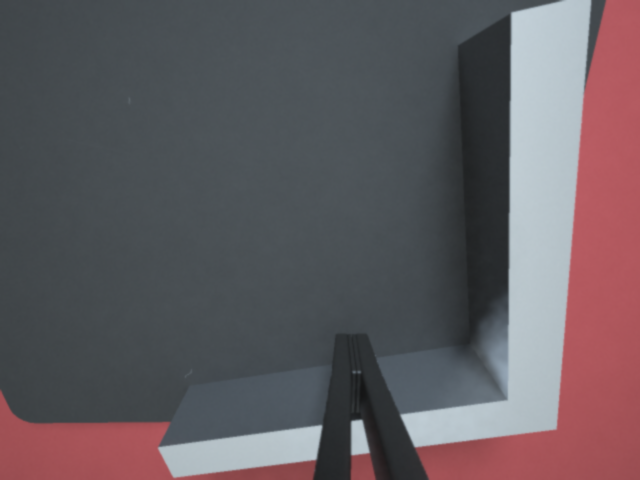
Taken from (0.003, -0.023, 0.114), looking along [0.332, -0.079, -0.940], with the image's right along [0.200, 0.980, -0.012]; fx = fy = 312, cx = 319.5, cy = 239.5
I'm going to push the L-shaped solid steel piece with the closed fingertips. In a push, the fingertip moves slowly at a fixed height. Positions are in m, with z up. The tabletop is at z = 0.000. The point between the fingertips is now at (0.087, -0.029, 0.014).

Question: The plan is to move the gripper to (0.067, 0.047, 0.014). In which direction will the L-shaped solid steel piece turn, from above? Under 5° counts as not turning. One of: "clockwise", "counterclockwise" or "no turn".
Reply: no turn

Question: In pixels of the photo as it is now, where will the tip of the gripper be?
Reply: (552, 273)

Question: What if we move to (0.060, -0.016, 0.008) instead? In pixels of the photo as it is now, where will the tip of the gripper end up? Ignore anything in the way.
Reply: (372, 279)

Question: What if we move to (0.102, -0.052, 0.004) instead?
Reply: (304, 371)
